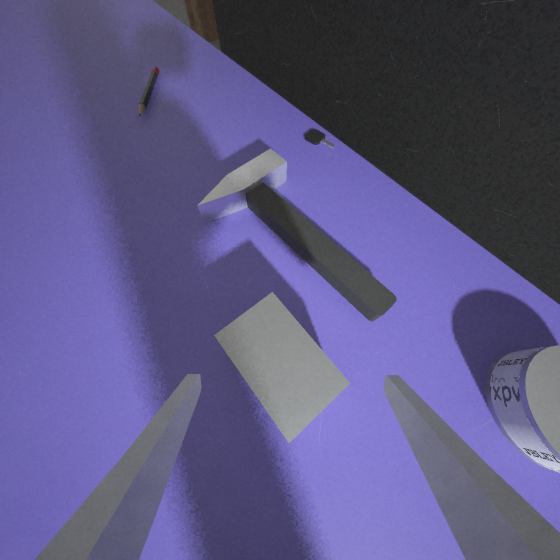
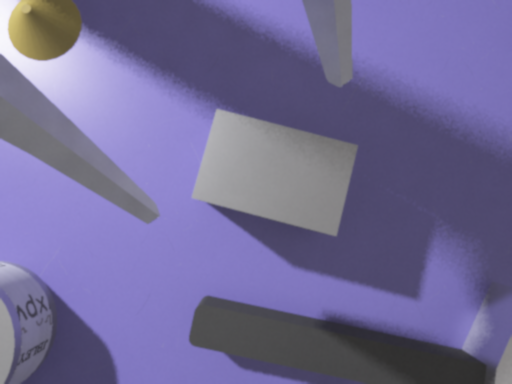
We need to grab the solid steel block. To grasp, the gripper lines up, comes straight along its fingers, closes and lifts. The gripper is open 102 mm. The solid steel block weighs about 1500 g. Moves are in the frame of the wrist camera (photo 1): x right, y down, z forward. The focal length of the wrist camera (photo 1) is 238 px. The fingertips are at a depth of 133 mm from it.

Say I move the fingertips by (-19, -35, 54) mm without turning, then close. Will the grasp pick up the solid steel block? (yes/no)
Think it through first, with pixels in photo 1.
Open fingertips: (199, 306) and (330, 307)
Their height above the table: 35 mm
Way in: clear.
The fingers overlap it by 17 mm from their tips.
They meet a corner or a slope.
That's too steep for friction to hold.
Answer: no
